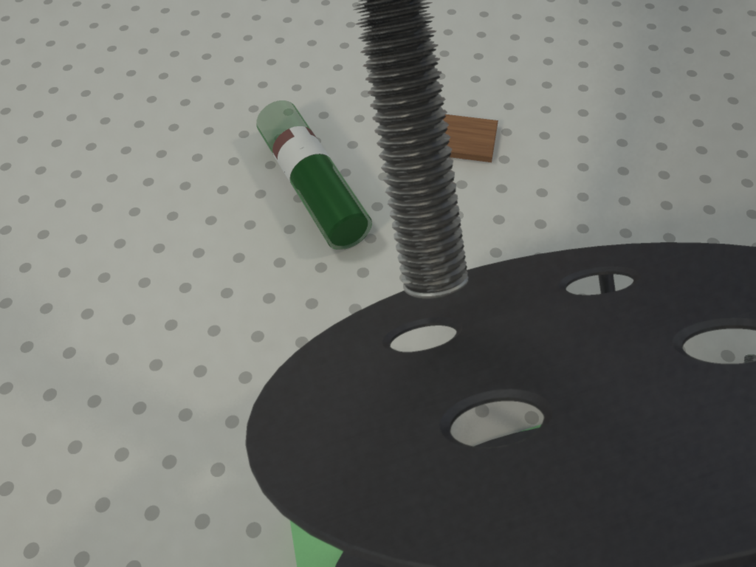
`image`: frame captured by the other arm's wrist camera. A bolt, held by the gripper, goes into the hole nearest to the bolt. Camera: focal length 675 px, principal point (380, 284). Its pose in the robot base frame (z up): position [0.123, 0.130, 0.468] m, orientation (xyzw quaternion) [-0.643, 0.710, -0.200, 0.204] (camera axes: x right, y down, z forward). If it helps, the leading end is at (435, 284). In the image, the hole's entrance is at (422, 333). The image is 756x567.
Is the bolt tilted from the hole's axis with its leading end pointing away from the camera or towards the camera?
Away
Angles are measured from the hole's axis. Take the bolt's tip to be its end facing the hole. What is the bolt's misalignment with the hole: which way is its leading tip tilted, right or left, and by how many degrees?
Left, 3 degrees
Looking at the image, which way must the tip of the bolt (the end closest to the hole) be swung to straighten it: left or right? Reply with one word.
right
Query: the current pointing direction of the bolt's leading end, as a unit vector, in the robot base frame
[-0.53, -0.10, -0.84]
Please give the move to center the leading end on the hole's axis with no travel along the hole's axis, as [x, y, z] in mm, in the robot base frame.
[-3.3, 7.2, 1.4]
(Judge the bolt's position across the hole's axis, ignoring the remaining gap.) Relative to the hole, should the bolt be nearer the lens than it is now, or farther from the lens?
Nearer
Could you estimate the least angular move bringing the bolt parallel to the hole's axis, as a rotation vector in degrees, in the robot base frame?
[-3, 8, 1]
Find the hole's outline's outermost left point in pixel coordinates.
(388, 341)
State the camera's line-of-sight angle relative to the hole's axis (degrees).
68 deg
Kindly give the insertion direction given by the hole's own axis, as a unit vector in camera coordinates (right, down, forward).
[0.23, 0.93, 0.29]
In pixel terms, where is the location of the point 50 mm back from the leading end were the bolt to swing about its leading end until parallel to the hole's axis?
(398, 114)
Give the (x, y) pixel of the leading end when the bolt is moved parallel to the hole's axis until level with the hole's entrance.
(444, 324)
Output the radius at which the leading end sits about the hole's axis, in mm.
8.1 mm
